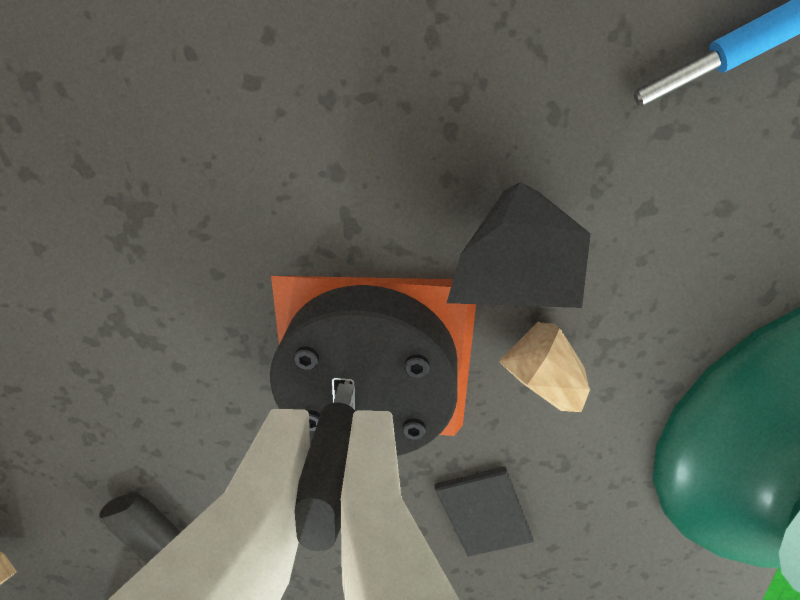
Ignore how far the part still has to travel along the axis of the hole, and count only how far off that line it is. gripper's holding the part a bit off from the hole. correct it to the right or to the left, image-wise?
to the left

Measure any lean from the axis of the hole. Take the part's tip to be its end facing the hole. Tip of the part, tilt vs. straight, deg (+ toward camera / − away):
-5°

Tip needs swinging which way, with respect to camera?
Toward the camera.
